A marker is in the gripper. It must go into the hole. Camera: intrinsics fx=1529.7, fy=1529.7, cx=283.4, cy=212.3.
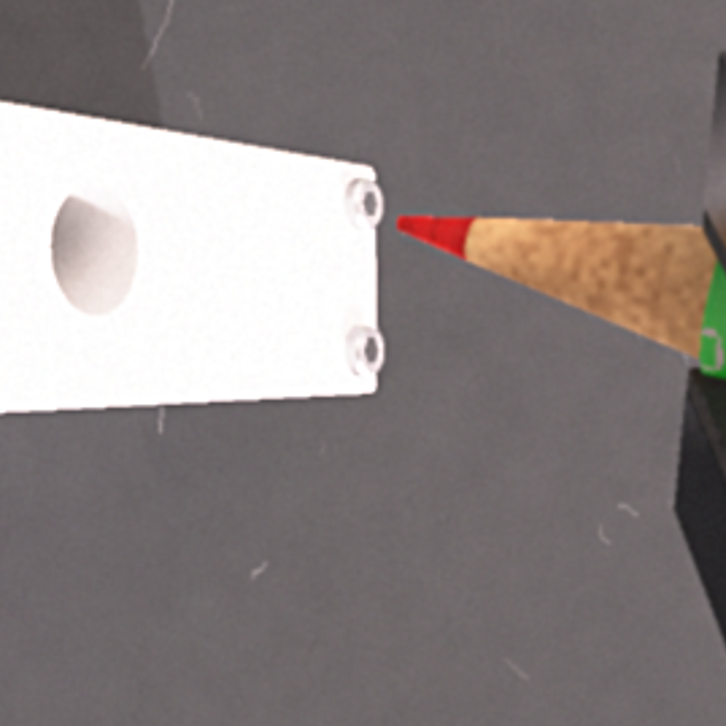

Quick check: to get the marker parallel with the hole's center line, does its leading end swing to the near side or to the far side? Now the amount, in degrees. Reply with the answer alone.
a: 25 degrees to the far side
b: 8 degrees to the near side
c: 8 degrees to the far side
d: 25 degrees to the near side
c
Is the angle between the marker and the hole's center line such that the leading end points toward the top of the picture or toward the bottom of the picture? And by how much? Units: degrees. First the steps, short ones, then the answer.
Leading end at (399,222)
20 mm back along its center line: (613,270)
If it were straight, that would be at (606,211)
The difference has a component of 59.8 px toward the bottom of the picture
At about 11.87 px/mm, that's 59.8 / 11.87 = 5.0 mm
Its rear end leans asin(5.0 / 20) = 14° that way, so its leading end points toward the top of the picture
So: Up, 14 degrees
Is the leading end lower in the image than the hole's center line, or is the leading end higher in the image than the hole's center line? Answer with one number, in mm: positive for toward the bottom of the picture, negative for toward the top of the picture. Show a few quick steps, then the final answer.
Leading end at (399,222), hole at (96,249)
Gap along the axis ≈ 36.9 mm
Pushed straight in, it lands at (93,239)
Its miss has a component of 10.4 px toward the top of the picture
Scale that way ≈ 9.57 px/mm
Offset = 10.4 / 9.57 = 1.1 mm
So: -1.1
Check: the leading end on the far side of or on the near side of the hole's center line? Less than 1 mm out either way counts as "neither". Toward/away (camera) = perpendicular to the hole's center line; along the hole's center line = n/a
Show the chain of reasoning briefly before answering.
Leading end at (399,222), hole at (96,249)
Gap along the axis ≈ 36.9 mm
Pushed straight in, it lands at (93,239)
Its miss has a component of 1.8 px to the near side
Scale that way ≈ 6.4 px/mm
Offset = 1.8 / 6.4 = 0.3 mm
So: neither
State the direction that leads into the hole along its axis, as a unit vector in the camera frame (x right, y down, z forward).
[-0.82, 0.05, 0.57]
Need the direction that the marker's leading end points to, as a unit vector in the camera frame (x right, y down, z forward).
[-0.88, -0.20, 0.44]
